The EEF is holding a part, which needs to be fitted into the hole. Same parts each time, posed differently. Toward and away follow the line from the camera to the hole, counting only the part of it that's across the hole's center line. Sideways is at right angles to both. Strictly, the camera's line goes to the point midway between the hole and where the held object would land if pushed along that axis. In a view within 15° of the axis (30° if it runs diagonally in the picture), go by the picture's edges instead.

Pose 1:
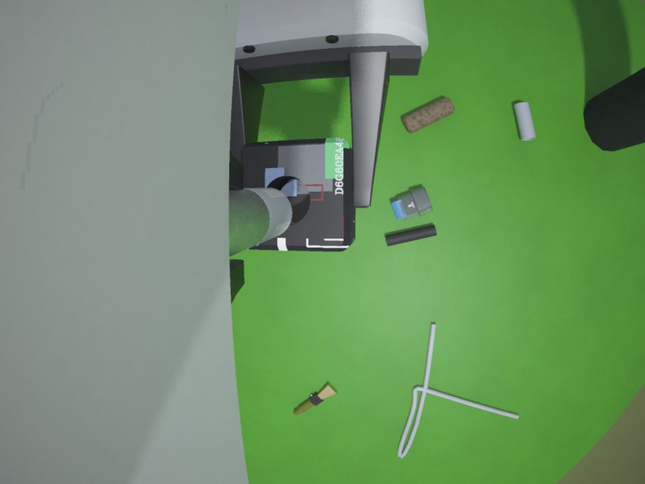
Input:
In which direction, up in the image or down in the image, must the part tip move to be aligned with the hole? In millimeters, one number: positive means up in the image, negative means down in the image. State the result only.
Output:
5
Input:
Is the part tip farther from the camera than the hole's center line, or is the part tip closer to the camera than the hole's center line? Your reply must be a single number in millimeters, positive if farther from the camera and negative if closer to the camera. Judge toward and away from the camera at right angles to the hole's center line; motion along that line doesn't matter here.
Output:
5
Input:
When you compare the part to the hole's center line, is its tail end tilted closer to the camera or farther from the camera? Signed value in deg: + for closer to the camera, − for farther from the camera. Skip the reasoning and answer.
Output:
-0.9
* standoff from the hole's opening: 6 mm

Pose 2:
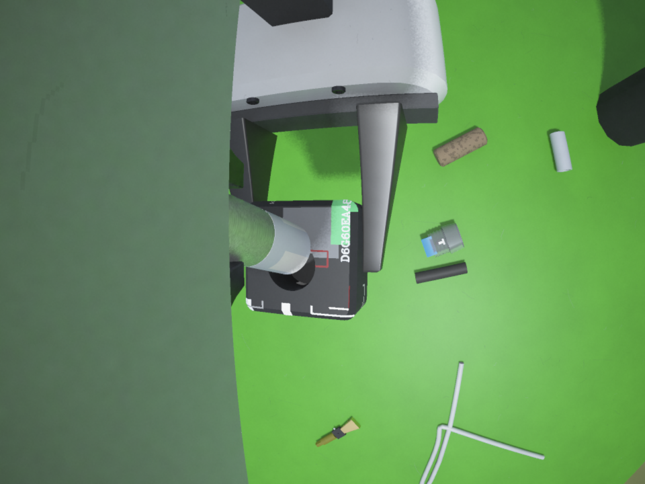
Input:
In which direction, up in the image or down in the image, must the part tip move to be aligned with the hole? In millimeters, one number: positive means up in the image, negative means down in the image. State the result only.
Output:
-6
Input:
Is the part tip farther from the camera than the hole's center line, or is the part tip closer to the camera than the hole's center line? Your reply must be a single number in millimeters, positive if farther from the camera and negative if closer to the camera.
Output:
-1
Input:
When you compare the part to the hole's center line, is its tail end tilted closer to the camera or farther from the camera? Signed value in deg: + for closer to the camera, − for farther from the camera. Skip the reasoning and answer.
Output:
-5.8
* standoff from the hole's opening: 2 mm

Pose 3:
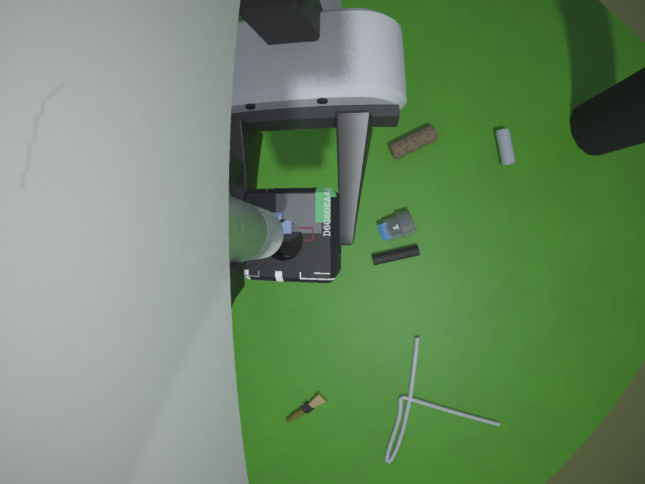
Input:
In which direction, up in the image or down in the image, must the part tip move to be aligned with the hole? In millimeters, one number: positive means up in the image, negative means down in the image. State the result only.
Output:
-4
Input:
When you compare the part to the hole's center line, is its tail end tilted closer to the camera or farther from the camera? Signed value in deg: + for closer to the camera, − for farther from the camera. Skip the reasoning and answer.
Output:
3.9
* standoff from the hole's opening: 30 mm

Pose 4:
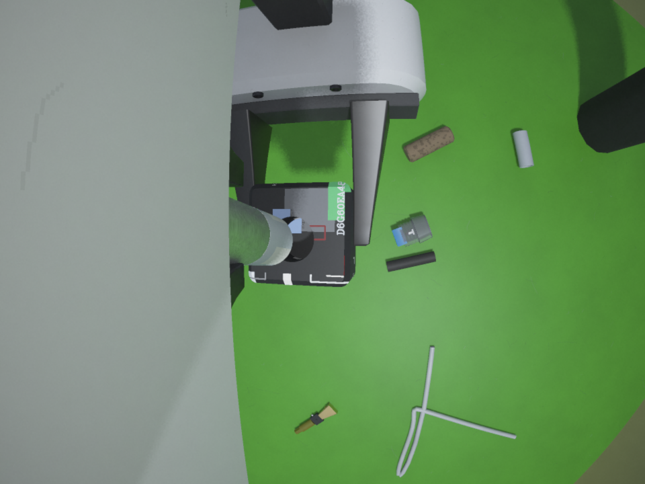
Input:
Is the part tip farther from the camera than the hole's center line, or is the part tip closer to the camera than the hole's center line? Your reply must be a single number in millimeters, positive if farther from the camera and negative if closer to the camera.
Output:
3
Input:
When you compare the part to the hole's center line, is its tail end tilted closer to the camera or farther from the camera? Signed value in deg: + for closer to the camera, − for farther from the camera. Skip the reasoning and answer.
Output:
-0.4
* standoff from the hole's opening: 18 mm

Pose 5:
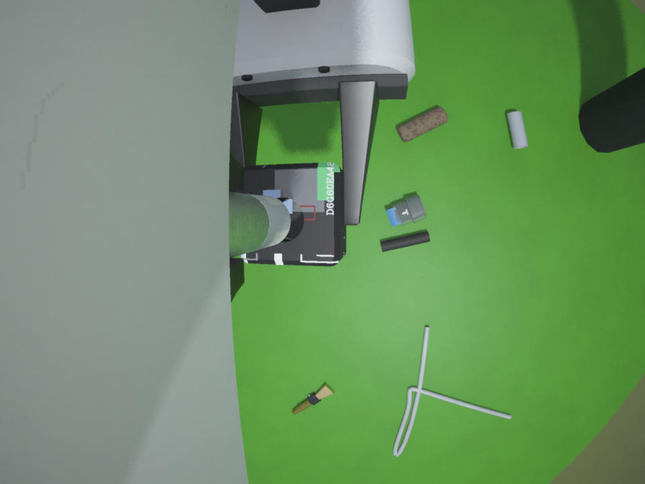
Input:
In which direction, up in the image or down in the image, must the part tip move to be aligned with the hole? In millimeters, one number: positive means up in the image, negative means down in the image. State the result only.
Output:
0
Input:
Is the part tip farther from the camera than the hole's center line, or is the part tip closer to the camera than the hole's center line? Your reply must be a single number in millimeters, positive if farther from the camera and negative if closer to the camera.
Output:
0
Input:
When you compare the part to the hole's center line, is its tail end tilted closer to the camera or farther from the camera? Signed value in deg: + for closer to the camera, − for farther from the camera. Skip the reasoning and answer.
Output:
0.0
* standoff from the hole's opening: 18 mm

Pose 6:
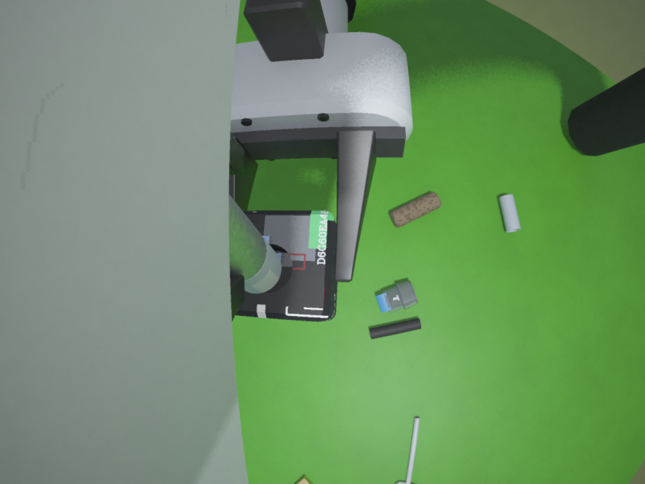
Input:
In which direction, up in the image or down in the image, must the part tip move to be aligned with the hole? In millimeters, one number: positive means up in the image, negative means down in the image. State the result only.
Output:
2
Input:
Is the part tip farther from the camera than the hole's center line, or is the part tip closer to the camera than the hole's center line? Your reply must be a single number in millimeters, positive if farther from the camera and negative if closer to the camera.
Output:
1
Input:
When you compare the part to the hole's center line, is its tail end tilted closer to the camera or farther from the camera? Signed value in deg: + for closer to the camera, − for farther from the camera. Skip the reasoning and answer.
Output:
1.8
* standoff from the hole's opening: 7 mm

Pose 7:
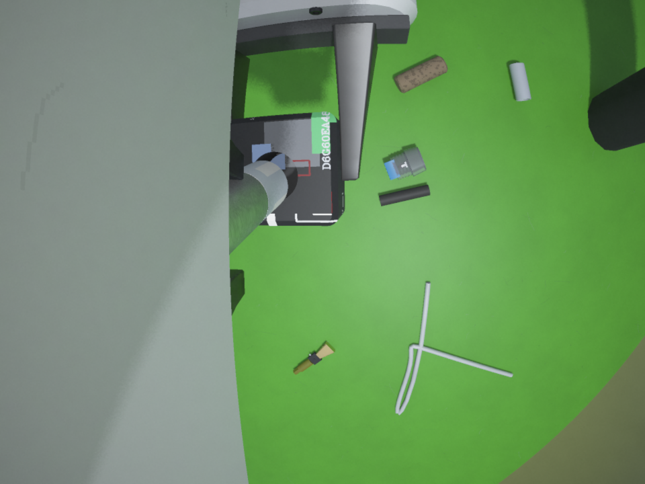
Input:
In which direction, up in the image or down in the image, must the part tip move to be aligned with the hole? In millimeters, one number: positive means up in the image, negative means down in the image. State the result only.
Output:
3
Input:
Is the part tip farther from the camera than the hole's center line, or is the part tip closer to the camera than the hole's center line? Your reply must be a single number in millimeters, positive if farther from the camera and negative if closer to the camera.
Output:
2
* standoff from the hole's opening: 7 mm

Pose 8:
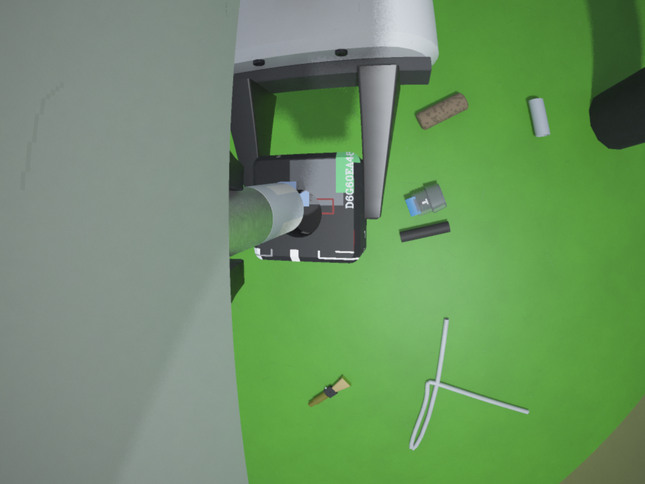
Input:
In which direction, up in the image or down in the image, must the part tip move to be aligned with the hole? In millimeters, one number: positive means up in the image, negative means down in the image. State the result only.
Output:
-3
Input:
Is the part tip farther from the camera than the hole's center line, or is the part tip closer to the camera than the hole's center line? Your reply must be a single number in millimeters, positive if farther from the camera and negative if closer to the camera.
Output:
2
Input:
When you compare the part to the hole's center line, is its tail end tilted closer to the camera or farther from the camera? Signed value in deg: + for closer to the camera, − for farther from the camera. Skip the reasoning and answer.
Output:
-7.2
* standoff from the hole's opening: 12 mm
